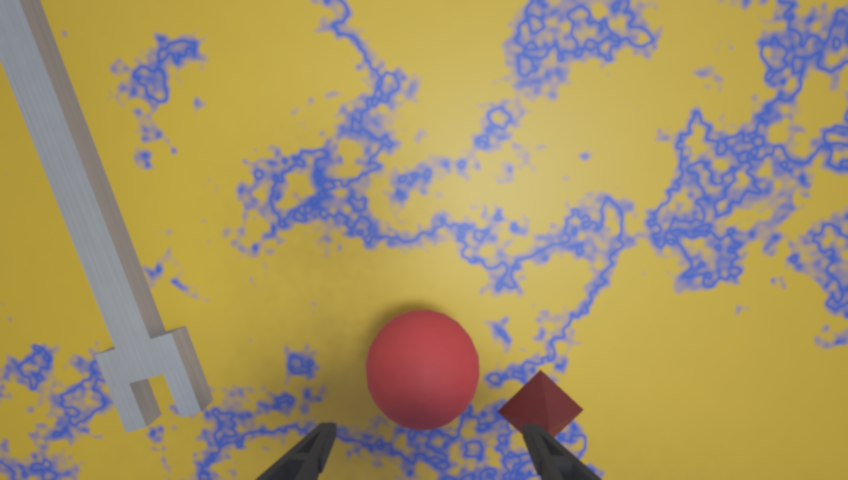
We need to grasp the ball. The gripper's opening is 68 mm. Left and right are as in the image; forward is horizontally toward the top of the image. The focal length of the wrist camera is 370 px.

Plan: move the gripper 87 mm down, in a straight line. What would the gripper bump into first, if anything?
The table

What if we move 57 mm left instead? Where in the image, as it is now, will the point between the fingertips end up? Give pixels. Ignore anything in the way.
(274, 428)

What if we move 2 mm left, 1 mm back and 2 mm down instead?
(423, 429)
